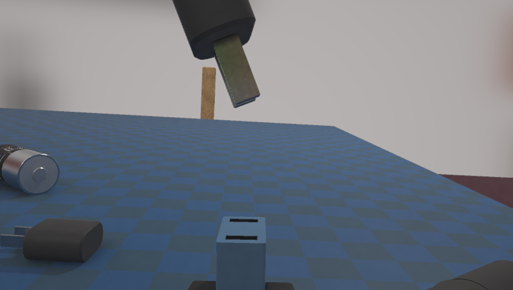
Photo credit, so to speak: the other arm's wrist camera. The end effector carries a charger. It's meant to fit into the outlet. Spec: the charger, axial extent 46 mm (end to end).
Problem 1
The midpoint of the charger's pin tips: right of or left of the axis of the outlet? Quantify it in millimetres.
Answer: right, 0.6 mm
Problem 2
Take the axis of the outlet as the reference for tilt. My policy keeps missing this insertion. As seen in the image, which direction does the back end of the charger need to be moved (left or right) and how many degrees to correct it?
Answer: Right, 22 degrees
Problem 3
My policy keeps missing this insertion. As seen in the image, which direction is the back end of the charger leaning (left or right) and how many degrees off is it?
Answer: Left, 22 degrees
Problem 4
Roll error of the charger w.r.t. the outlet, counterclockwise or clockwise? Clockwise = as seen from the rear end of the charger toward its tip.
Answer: counterclockwise
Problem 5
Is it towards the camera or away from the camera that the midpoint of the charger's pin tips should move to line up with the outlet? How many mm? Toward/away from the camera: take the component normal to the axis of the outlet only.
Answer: towards, 6.7 mm
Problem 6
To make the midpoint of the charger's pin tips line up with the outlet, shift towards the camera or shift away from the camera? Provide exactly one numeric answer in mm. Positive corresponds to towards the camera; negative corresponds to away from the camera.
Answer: +6.7
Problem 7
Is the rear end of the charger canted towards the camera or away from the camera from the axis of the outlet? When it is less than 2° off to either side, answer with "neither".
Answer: away
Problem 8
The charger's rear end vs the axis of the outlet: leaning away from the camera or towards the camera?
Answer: away
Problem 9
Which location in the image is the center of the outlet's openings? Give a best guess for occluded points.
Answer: [242, 228]
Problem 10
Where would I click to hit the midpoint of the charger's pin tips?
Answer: [246, 102]
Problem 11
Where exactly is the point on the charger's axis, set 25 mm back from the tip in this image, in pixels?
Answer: [211, 8]
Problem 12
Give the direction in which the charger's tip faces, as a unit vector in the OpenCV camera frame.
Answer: [0.35, 0.93, 0.05]
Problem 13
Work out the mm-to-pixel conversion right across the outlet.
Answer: 4.0
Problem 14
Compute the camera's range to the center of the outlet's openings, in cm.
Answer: 10.6 cm
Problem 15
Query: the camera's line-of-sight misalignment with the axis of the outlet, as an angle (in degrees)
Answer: 71°
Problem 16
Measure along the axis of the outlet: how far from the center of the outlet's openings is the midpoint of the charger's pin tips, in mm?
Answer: 30.8 mm
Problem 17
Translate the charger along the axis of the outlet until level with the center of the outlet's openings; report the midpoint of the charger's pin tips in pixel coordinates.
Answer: [245, 220]
